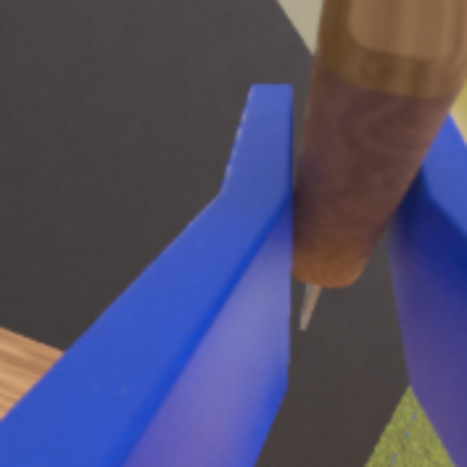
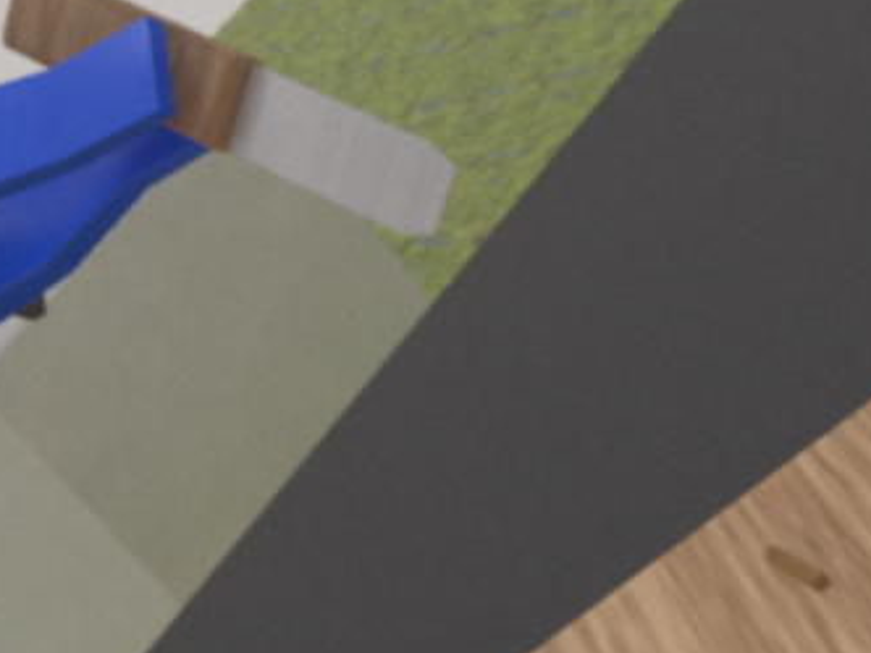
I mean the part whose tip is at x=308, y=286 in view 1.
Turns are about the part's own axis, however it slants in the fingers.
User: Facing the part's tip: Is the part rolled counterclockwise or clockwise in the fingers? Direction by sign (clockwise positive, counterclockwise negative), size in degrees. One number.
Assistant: -9
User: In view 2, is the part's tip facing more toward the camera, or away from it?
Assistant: Toward
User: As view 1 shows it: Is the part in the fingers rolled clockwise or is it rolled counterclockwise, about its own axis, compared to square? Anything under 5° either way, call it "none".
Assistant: Clockwise
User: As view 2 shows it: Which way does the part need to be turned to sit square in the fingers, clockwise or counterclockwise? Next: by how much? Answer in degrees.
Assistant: Clockwise, 9°
